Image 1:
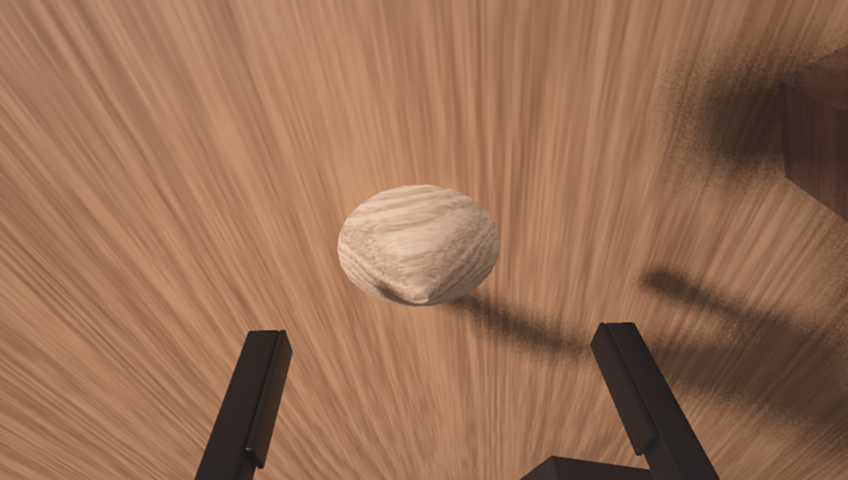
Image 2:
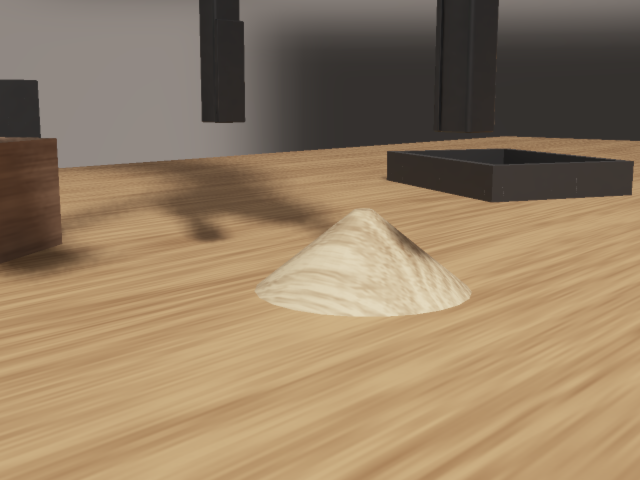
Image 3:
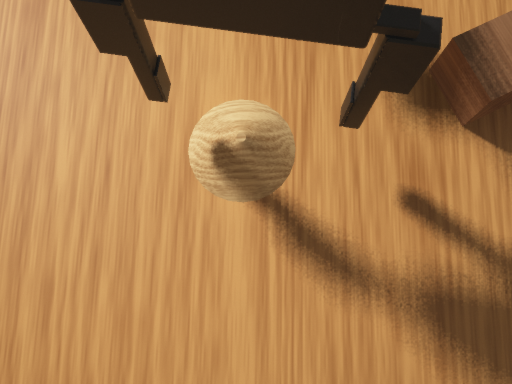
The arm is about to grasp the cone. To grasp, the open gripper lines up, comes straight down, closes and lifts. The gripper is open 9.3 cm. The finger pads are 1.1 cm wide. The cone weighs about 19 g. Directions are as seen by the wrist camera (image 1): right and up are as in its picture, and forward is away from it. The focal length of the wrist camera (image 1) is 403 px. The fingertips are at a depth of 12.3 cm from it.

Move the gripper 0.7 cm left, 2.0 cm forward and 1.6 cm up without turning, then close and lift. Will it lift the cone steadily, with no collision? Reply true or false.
false

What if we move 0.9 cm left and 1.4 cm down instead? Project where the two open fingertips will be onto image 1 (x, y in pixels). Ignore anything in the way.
(258, 385) and (563, 377)

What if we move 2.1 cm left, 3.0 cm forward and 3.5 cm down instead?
(261, 413) and (507, 406)

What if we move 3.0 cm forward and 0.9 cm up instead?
(316, 296) and (560, 291)

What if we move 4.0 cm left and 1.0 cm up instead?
(157, 308) and (465, 302)

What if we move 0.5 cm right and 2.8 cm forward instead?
(327, 321) and (575, 316)

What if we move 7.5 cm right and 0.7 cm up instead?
(540, 316) and (838, 310)

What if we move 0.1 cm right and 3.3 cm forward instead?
(321, 319) and (561, 313)
